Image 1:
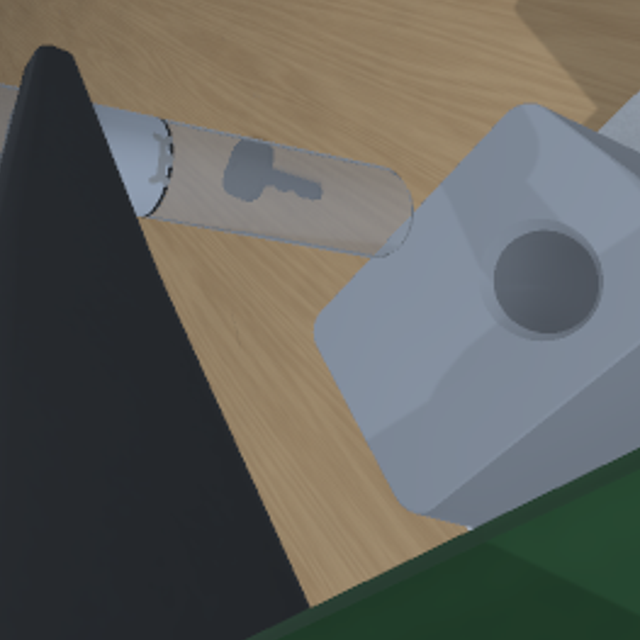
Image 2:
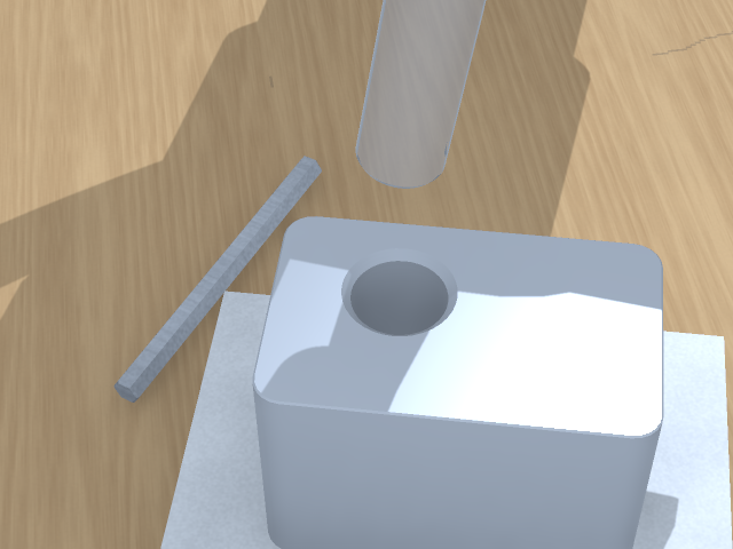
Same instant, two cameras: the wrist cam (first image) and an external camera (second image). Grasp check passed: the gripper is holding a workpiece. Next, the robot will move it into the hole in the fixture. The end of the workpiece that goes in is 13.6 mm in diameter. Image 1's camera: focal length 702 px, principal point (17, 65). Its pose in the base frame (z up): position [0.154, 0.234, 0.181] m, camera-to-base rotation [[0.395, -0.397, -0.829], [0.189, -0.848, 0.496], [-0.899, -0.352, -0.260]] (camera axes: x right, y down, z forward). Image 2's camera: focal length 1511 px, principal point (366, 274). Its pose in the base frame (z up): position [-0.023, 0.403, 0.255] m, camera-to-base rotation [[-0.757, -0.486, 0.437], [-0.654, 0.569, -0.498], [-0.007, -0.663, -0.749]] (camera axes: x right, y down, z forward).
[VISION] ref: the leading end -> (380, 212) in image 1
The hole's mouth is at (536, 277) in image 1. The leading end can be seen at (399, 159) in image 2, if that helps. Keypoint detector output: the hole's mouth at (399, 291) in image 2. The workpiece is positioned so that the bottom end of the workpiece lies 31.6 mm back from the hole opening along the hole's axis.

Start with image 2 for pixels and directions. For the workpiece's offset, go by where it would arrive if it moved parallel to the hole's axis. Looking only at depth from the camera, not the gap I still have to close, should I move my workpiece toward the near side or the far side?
Toward the far side.
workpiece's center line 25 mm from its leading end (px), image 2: (428, 27)
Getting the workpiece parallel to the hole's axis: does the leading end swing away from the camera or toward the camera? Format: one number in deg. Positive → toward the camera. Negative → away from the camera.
-1
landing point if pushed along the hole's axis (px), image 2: (397, 297)
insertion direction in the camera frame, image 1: [0.90, 0.35, 0.26]
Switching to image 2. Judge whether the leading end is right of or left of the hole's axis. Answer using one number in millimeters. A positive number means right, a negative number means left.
-0.3
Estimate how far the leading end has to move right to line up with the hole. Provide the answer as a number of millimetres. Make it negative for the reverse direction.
0.3
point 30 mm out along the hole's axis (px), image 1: (392, 222)
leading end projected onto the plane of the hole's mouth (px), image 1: (530, 271)
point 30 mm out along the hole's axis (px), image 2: (401, 161)
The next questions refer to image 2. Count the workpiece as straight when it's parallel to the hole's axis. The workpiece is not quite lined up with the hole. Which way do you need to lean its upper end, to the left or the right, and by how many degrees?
To the left, 9°
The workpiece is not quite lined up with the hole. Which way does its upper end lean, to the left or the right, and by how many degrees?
To the right, 9°
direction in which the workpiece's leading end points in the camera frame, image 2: [-0.14, 0.67, 0.73]
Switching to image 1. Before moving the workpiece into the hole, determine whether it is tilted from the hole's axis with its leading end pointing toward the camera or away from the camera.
toward
